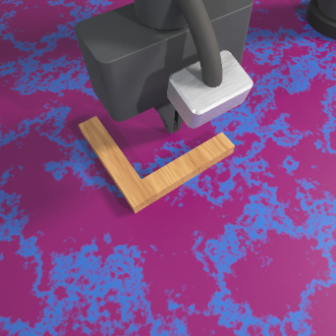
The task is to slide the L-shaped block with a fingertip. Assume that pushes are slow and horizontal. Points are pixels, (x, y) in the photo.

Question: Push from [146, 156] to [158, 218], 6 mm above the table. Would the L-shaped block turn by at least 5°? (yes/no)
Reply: no
